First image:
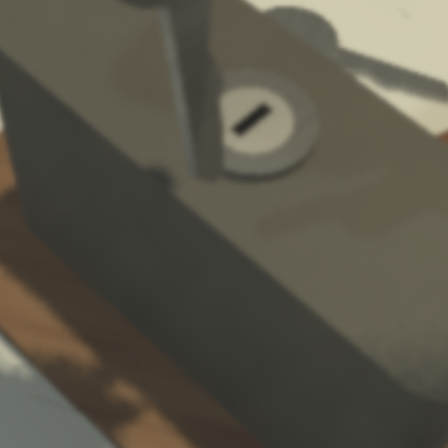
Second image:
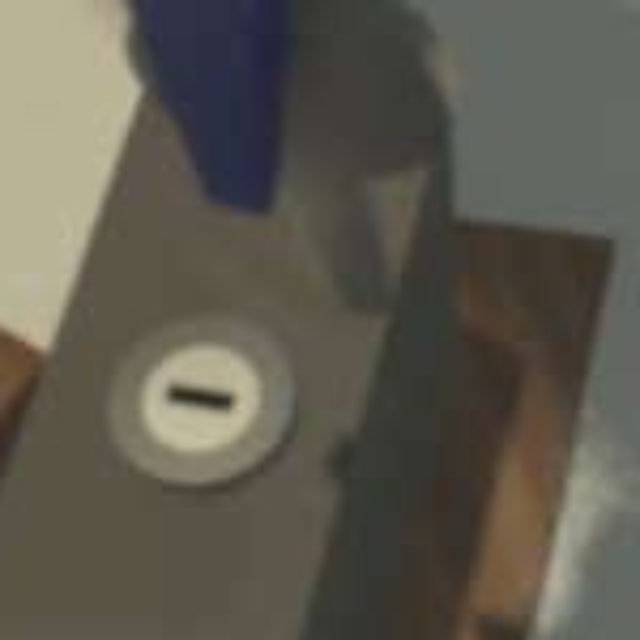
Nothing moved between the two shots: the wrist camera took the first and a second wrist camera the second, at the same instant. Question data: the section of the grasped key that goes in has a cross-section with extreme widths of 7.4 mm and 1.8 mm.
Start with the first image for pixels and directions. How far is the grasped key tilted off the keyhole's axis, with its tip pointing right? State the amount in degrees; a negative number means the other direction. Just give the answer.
9
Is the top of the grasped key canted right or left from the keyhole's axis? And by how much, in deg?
Left, 9 degrees
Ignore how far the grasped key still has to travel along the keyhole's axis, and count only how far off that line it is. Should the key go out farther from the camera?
Yes
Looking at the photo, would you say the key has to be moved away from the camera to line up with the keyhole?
Yes
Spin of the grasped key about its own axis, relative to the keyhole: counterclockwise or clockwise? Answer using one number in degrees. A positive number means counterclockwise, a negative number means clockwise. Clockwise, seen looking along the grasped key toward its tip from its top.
0
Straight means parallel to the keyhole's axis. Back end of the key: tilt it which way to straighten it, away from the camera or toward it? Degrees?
Toward the camera, 6°
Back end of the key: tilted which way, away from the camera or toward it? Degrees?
Away from the camera, 6°
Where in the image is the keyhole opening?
(251, 119)
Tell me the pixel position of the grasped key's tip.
(214, 175)
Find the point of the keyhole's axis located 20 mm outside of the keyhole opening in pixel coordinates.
(262, 29)
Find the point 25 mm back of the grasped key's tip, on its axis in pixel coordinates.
(192, 33)
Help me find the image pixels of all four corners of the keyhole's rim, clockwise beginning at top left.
(229, 129), (263, 102), (274, 110), (240, 138)
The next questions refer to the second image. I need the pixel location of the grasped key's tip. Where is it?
(363, 307)
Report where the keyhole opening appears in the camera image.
(200, 398)
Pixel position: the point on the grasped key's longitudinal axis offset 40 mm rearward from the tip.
(301, 105)
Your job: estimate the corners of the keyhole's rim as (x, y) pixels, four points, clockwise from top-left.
(170, 383), (236, 394), (231, 413), (164, 401)
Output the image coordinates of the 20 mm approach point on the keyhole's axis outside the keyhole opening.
(160, 297)
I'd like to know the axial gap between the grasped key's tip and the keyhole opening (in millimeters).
10.3 mm
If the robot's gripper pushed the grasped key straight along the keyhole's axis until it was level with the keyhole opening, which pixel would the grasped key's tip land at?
(371, 358)
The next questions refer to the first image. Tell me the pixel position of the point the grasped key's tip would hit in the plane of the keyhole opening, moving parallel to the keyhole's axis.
(211, 216)
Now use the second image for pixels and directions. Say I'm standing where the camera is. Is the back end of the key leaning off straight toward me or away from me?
Toward
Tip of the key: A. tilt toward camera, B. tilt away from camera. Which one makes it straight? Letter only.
A
